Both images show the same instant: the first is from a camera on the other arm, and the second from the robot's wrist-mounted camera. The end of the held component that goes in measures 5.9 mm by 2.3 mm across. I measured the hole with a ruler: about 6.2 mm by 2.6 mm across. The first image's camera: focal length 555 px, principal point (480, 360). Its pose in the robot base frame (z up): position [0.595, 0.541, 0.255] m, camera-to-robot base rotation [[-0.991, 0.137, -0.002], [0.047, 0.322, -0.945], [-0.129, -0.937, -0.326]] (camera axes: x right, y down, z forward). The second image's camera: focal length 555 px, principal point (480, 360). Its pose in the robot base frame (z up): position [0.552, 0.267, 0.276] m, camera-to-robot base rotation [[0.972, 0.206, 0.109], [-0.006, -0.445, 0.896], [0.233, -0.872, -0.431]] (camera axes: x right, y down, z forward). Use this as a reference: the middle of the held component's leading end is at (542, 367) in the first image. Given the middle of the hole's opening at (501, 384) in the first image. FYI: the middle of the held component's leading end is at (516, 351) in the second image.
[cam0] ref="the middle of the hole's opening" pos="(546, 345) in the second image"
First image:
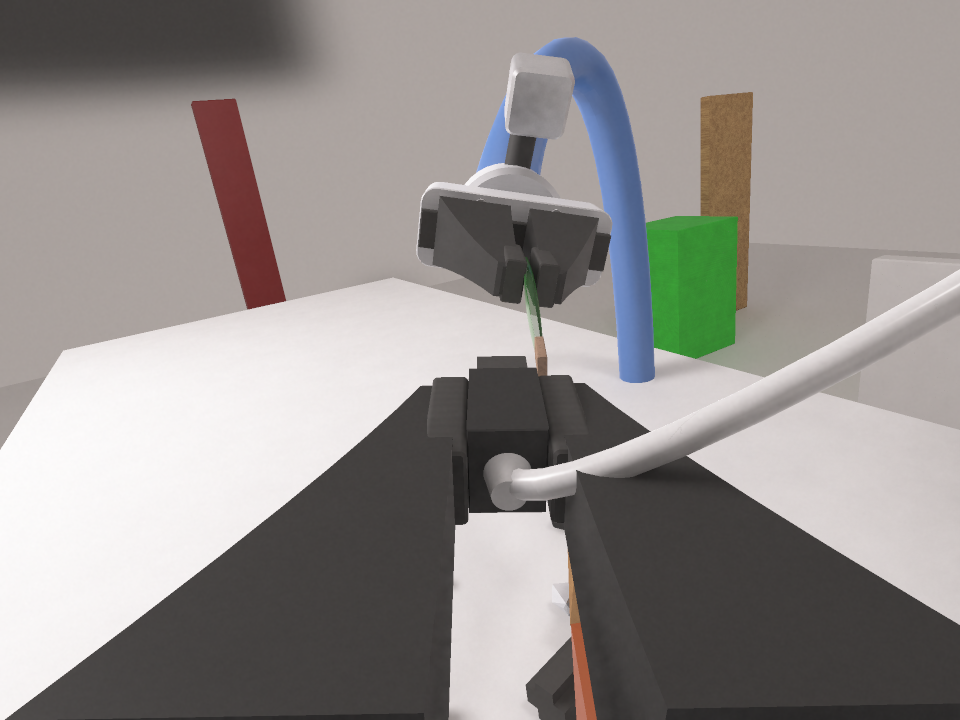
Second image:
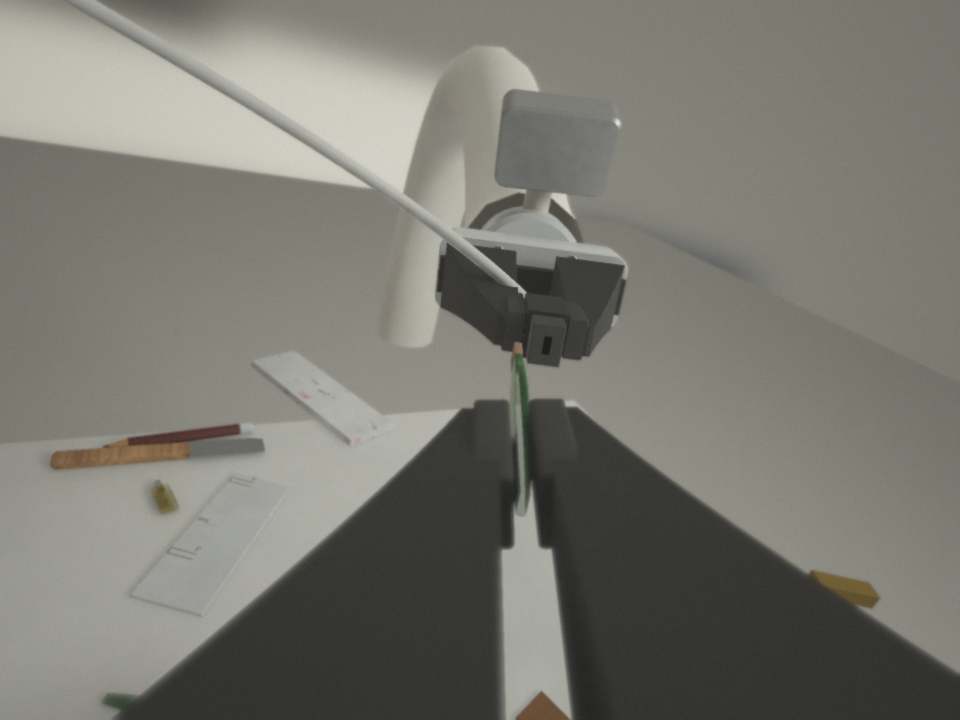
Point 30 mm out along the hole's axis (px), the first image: (497, 333)
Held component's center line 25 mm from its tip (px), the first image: (535, 325)
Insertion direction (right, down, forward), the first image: [0.00, 0.42, -0.91]
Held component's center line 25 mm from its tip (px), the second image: (517, 379)
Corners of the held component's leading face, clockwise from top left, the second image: (514, 341), (522, 342), (518, 361), (510, 359)
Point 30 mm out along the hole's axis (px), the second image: (555, 382)
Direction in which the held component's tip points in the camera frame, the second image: [0.05, -0.31, 0.95]
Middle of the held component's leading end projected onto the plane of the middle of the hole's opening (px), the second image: (515, 342)
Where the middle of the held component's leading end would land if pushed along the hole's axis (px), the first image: (546, 384)
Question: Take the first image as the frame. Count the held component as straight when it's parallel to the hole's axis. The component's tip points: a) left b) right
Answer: a
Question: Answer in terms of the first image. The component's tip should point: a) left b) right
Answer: b
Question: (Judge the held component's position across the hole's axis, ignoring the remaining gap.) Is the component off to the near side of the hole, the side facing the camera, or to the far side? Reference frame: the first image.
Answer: far
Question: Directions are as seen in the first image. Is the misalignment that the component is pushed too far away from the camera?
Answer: Yes
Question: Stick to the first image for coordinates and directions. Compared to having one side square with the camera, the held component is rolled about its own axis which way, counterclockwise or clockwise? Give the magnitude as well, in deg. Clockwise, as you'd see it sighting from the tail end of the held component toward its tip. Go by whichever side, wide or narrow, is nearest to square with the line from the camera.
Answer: 7 degrees counterclockwise
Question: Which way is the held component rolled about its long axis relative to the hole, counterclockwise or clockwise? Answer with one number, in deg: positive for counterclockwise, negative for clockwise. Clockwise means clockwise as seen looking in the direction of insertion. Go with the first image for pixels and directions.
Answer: -3
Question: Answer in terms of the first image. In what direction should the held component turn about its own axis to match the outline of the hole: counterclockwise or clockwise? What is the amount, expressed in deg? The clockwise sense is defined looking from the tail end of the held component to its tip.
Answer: 3 degrees counterclockwise
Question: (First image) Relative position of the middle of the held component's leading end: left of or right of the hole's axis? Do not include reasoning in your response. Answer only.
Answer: Right
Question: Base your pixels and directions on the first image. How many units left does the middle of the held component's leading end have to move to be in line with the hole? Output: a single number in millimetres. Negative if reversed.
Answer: 10
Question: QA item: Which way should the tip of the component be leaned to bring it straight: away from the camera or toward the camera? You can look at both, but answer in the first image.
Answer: The tip should be leaned 2° toward the camera.
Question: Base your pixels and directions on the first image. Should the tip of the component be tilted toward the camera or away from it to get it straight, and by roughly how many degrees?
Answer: Toward the camera, 2°
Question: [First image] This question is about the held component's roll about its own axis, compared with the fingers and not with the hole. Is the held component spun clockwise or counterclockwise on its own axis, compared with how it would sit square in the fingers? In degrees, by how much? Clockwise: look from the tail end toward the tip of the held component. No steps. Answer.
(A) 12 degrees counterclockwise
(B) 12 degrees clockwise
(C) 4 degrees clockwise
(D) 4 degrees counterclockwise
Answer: B
